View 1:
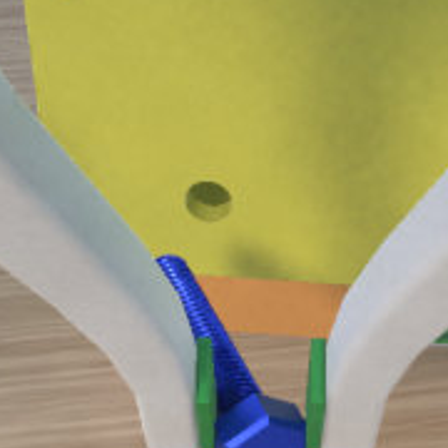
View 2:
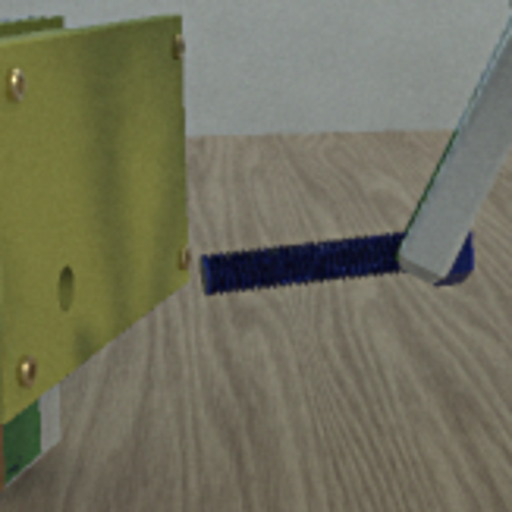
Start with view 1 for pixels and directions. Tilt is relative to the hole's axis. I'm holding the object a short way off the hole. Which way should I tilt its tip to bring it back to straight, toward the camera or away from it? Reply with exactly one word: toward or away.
toward
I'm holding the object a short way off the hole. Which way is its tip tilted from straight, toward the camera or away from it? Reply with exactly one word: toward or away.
away
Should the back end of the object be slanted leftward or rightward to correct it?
It should be slanted leftward.
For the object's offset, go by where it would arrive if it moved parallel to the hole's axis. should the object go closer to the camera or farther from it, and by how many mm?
farther from the camera, 3 mm
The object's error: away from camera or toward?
Toward the camera.
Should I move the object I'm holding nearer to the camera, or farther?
I should move it farther.
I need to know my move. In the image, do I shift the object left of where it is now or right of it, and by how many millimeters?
Right of it, 3 mm
